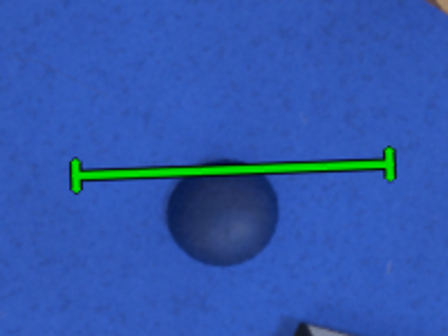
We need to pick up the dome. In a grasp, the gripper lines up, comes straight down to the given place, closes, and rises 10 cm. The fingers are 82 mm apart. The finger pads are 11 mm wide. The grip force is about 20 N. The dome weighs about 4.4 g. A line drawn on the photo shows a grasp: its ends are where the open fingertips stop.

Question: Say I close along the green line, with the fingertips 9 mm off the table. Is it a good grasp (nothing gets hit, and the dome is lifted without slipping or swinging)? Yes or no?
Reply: No
